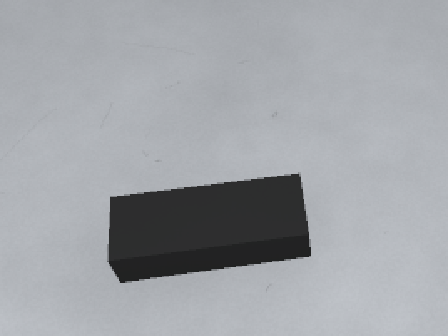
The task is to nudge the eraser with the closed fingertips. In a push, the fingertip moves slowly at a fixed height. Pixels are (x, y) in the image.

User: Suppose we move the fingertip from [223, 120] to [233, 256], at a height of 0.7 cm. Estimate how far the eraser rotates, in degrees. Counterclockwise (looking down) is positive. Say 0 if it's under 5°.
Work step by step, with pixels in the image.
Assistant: In the image, it goes mostly down.
The center of mass is at [211, 226].
The push's line passes right of the center of mass.
Pushing down, right of the center of mass, turns it clockwise.
Answer: -44
